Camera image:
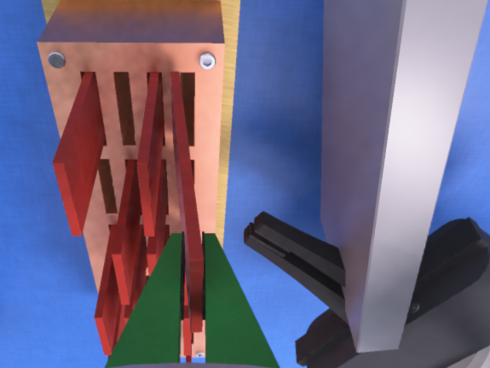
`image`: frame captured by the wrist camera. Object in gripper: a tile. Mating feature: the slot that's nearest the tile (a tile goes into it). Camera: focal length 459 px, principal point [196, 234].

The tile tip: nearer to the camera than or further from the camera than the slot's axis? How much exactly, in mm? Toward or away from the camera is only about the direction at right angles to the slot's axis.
Nearer, 3.2 mm
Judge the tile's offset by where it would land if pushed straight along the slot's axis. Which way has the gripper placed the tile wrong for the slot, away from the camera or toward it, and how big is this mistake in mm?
Toward the camera, 3.2 mm.
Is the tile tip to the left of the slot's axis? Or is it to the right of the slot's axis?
Left
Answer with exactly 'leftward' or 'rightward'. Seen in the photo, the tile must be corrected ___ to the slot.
rightward
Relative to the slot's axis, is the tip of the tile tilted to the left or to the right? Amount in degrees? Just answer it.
Left, 5°
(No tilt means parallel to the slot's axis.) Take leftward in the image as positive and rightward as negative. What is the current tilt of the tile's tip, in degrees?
5°
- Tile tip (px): [175, 109]
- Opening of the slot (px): [187, 112]
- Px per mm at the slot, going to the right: 2.8
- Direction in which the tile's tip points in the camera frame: [-0.09, -0.72, 0.69]
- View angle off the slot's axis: 31°
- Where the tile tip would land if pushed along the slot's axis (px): [176, 103]
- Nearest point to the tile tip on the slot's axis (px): [187, 117]
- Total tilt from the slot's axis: 5°
